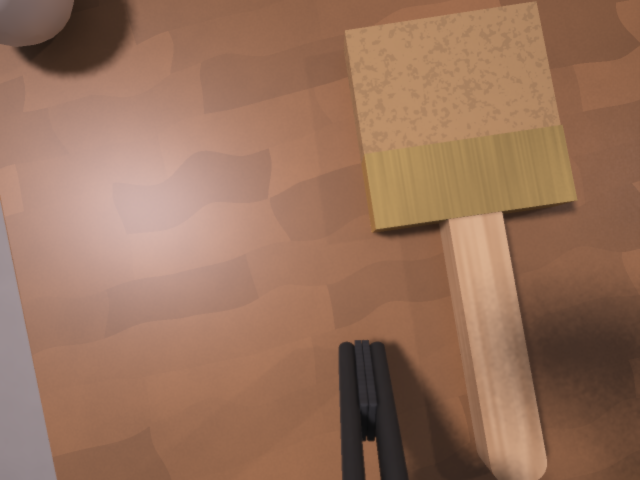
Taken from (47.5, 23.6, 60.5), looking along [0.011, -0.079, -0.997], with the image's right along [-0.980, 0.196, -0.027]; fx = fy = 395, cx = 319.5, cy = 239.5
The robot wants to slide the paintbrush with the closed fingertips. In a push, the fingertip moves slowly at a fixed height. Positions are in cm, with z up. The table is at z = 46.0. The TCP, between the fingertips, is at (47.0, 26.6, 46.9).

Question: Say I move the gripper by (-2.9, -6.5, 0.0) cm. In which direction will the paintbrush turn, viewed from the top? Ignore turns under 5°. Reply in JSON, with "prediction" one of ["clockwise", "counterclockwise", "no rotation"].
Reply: {"prediction": "clockwise"}
